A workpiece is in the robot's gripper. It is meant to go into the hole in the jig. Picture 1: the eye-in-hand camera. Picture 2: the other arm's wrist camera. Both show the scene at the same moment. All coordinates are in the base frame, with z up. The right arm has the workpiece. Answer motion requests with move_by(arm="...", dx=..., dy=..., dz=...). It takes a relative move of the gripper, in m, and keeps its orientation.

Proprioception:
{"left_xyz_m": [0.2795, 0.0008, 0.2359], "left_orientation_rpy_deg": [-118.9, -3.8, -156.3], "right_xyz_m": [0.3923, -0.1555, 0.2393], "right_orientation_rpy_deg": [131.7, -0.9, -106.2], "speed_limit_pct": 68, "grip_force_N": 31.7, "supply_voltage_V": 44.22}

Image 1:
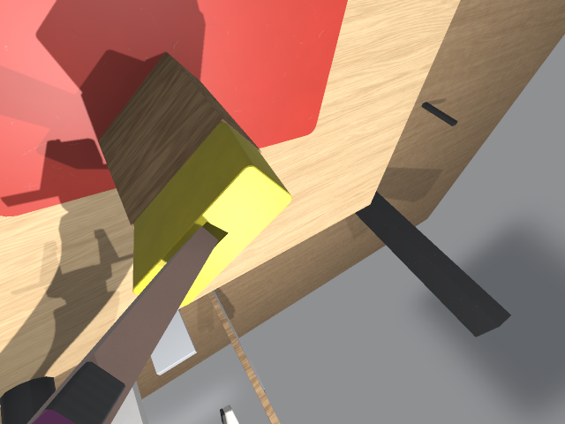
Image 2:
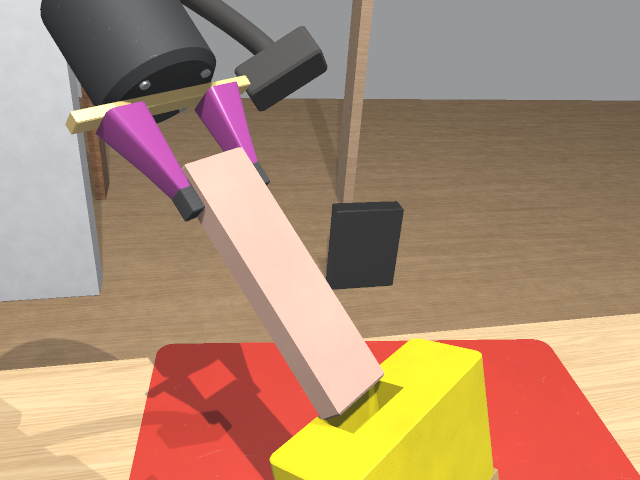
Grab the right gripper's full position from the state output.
[0.3923, -0.1555, 0.2393]

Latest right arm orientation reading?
[131.7, -0.9, -106.2]
